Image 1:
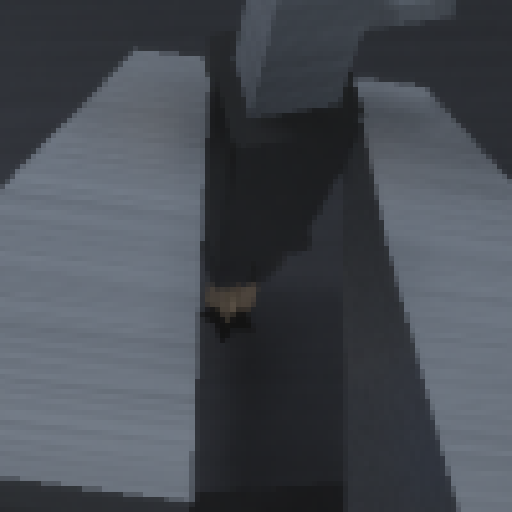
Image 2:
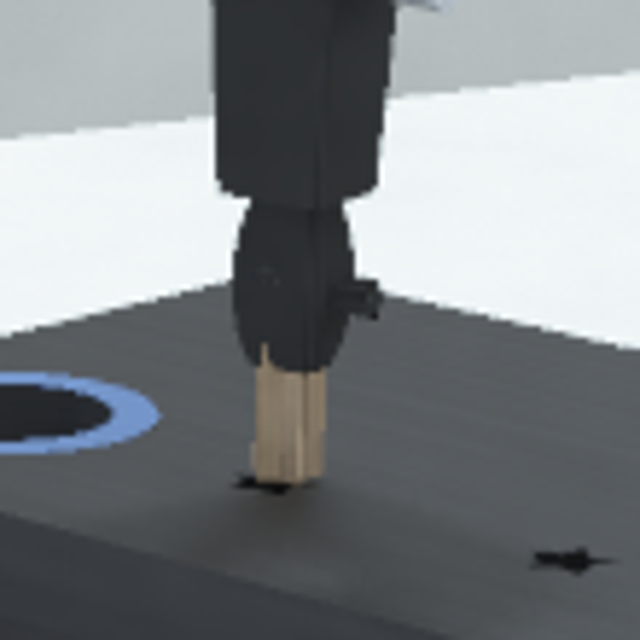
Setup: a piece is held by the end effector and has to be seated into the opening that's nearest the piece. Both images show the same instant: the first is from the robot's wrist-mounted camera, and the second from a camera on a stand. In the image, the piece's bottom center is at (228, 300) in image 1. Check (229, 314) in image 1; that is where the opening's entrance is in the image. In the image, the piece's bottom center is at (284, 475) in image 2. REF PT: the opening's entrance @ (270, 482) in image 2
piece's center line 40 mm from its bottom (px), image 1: (290, 66)
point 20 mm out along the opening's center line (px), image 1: (253, 214)
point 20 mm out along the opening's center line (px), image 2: (281, 133)
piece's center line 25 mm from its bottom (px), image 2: (303, 38)
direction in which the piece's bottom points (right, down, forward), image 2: [-0.02, 0.94, 0.34]
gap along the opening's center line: 0.2 mm
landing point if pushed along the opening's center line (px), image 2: (284, 478)
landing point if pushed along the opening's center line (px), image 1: (228, 300)
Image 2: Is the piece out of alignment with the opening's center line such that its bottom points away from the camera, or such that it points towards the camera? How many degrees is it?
0 degrees
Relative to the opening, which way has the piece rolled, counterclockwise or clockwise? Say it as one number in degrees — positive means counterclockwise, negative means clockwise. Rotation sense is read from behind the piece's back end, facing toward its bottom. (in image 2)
8
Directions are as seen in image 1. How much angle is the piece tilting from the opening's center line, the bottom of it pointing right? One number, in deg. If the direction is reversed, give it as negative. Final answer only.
-1
